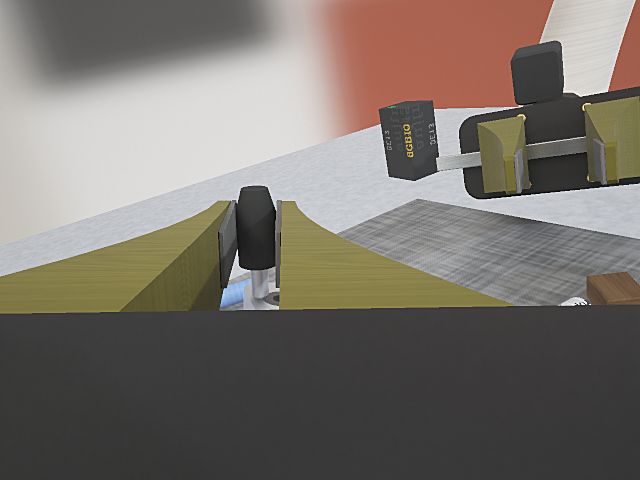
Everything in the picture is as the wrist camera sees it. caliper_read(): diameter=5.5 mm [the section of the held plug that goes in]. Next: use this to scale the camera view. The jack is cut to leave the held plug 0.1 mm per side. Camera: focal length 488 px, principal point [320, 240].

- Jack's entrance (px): [281, 298]
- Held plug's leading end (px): [260, 296]
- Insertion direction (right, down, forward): [-0.06, 0.96, 0.27]
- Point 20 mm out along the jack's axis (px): [284, 237]
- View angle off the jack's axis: 67.2 degrees

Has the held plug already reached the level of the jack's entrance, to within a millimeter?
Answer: Yes
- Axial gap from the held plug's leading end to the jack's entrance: 0 mm
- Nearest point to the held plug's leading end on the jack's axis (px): [282, 297]
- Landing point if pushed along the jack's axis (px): [260, 297]
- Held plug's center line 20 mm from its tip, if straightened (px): [262, 234]

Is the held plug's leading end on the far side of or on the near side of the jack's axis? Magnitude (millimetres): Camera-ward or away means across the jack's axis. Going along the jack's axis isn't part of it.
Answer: 1 mm to the far side

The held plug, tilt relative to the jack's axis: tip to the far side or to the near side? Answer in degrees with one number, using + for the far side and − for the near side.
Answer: 1.9

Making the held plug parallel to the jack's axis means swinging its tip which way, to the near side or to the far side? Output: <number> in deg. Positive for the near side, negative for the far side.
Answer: 1.9

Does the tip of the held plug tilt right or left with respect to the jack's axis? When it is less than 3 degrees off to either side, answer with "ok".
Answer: Right
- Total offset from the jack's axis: 7 mm
